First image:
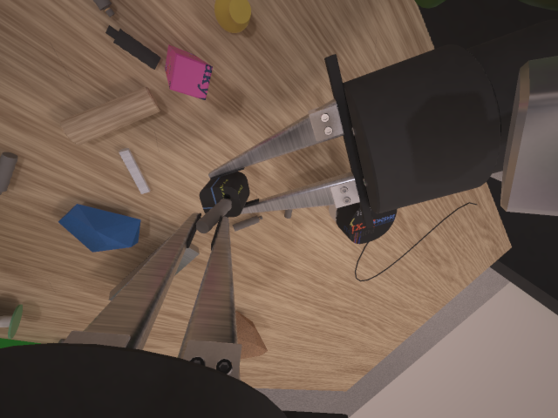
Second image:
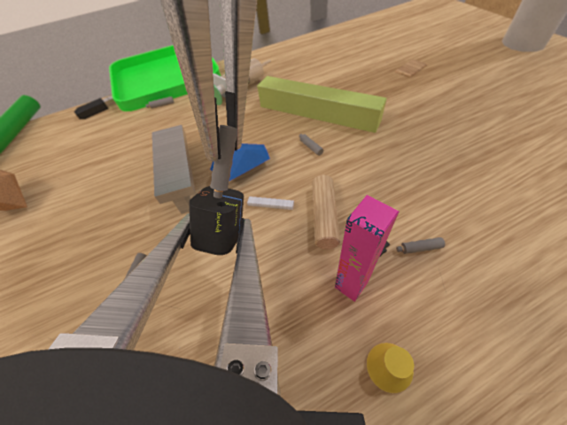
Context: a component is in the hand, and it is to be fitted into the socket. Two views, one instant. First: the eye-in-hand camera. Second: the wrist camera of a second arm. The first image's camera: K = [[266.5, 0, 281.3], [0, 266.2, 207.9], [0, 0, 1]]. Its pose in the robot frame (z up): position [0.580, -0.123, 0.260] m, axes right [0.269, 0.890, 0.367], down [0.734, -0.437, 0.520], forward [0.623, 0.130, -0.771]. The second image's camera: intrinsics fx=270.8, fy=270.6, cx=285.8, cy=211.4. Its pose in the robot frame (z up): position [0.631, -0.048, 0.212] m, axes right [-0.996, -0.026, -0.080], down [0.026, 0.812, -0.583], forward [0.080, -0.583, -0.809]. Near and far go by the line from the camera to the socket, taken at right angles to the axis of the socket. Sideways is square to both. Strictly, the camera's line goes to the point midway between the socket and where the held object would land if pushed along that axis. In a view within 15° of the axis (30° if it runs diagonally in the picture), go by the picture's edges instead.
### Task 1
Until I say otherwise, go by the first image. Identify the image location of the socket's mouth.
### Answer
(227,197)
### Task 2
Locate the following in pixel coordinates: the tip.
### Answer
(228,201)
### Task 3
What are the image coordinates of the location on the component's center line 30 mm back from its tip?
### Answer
(204,224)
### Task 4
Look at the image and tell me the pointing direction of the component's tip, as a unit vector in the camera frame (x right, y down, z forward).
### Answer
[0.25, -0.43, 0.87]
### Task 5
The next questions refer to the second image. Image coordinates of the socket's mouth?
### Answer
(221,204)
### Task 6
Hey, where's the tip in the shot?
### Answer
(217,196)
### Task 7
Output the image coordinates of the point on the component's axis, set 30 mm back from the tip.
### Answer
(227,133)
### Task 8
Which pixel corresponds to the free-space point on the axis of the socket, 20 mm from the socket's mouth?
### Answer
(222,166)
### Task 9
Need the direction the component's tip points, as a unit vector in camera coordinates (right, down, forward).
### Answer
[-0.24, 0.90, 0.36]
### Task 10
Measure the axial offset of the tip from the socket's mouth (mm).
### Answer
5.1 mm
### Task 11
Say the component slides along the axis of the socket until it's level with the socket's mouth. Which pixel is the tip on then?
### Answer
(217,205)
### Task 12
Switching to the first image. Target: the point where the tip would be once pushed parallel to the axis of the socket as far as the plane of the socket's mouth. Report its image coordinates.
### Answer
(230,198)
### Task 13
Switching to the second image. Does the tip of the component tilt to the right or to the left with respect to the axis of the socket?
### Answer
left
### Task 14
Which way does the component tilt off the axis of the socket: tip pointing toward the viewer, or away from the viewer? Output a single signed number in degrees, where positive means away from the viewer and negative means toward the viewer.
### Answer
-6
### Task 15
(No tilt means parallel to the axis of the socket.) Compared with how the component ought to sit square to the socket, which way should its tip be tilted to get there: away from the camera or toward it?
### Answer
Away from the camera
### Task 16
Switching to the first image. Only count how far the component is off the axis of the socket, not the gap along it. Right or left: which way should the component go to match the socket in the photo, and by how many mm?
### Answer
Left, 2.4 mm
